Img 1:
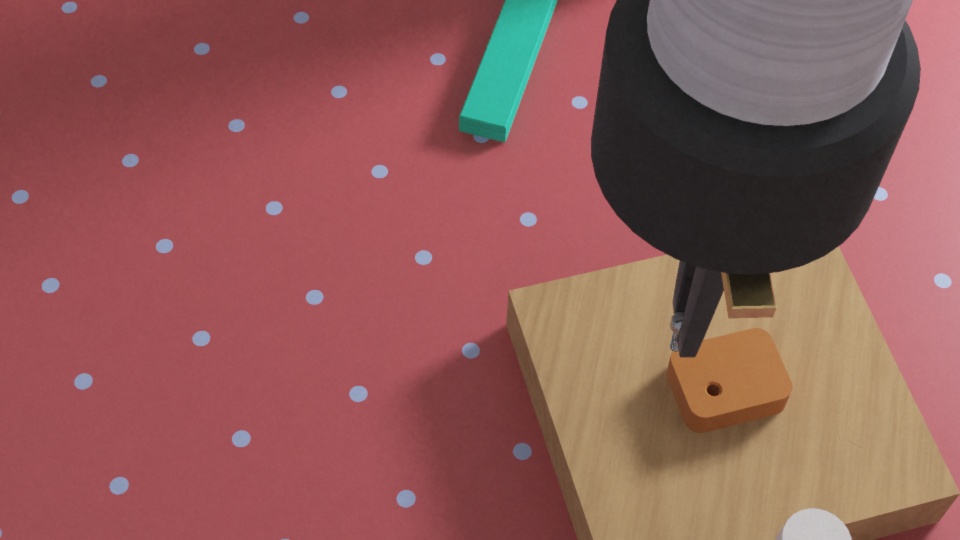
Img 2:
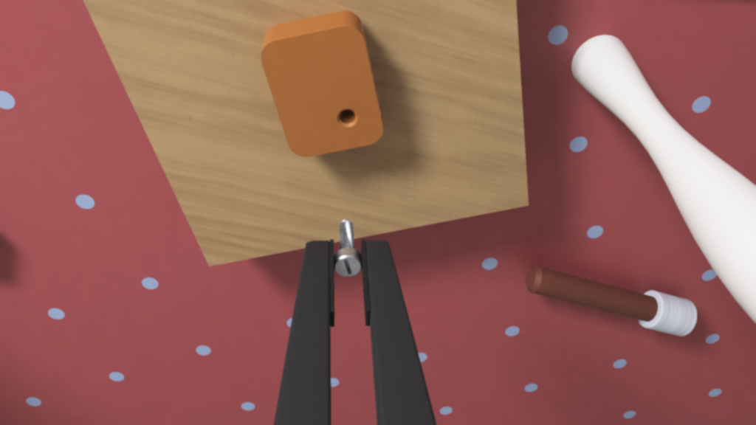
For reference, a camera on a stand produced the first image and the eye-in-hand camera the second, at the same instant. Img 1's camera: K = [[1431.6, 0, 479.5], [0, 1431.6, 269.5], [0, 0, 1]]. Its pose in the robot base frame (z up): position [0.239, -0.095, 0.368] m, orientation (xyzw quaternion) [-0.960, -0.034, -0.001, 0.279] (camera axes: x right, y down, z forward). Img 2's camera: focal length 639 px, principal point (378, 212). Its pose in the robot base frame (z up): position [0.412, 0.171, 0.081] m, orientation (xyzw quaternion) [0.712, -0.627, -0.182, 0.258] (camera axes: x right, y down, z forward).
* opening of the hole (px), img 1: (713, 389)
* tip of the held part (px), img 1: (675, 347)
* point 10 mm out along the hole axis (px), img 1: (718, 376)
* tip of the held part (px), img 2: (346, 224)
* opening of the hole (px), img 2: (347, 117)
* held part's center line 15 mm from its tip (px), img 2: (347, 258)
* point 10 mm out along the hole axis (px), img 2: (348, 133)
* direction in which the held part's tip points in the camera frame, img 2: [-0.06, -0.60, 0.80]
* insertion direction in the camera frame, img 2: [-0.06, -0.60, 0.80]
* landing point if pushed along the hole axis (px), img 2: (343, 167)
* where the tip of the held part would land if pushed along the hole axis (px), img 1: (663, 388)

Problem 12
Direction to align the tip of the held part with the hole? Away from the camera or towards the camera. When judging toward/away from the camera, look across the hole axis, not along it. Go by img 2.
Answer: towards

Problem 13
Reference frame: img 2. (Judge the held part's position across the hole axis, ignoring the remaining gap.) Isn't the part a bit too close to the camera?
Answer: No

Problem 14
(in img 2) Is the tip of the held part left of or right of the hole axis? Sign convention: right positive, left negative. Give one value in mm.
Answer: -1.9

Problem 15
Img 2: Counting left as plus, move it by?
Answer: -1.9 mm

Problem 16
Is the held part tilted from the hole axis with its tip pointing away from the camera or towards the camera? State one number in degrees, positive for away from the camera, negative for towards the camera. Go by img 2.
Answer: 0

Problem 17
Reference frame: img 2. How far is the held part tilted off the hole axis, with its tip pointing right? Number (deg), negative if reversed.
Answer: 0

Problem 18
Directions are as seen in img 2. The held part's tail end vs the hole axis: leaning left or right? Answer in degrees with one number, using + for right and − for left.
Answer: 0
